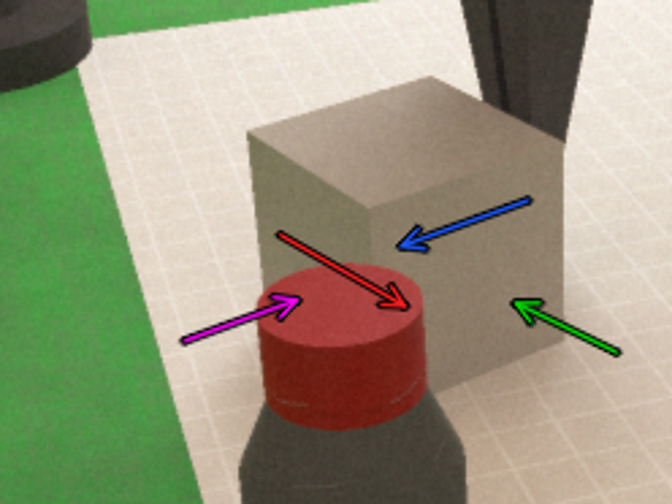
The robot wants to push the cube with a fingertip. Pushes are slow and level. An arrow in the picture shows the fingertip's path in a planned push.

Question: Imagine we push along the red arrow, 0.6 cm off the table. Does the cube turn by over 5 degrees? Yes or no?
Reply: No
